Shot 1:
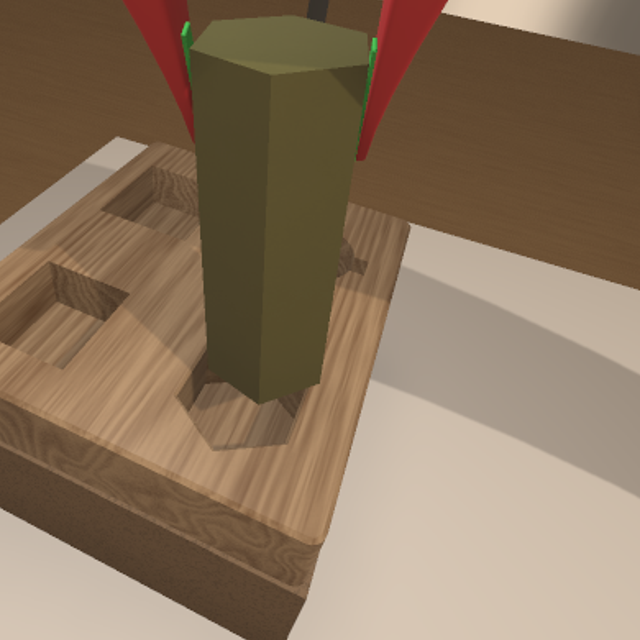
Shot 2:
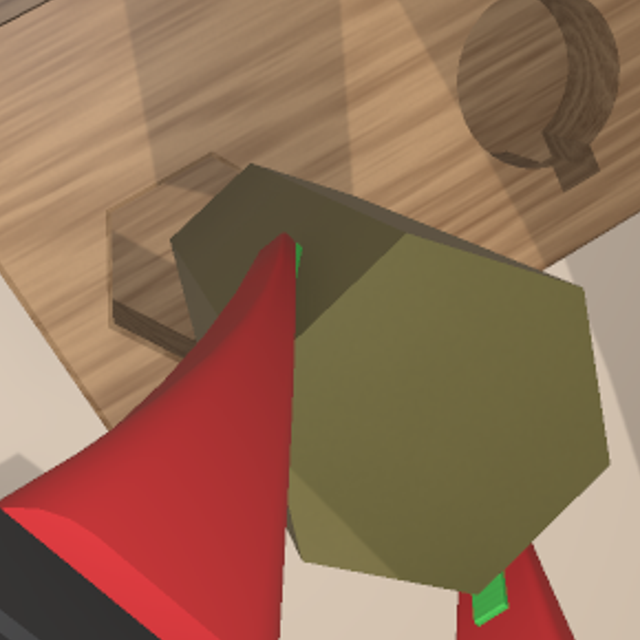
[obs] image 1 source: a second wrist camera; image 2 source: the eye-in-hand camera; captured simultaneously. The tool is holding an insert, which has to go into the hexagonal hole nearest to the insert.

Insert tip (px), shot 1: [268, 350]
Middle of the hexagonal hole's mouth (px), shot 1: [243, 389]
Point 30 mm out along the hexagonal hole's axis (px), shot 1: [252, 329]
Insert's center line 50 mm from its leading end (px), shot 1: [274, 229]
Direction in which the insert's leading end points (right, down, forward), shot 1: [-0.05, 0.81, 0.59]
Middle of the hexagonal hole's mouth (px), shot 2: [211, 268]
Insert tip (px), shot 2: [275, 269]
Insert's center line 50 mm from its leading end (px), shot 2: [335, 324]
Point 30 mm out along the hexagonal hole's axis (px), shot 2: [240, 308]
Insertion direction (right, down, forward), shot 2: [-0.33, -0.30, 0.90]
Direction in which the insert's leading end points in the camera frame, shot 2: [-0.29, -0.23, 0.93]
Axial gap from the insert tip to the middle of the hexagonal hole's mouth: 11 mm
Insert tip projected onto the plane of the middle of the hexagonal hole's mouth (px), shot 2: [263, 257]
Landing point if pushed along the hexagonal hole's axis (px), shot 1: [264, 369]
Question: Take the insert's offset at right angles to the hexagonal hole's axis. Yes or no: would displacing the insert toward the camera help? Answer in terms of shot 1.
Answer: Yes
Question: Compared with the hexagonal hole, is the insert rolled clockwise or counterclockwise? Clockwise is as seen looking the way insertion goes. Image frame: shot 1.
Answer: Counterclockwise
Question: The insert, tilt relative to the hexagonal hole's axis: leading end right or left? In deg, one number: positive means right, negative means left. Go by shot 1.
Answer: 4.7
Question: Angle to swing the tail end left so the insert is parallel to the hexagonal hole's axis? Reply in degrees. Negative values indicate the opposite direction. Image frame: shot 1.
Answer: -4.7
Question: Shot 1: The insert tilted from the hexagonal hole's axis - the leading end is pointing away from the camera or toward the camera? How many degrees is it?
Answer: Toward, 0.9 degrees
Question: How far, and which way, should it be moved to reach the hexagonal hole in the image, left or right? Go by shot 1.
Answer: 6 mm left
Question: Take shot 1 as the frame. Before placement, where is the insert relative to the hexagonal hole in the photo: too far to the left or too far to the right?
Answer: It's too far to the right.
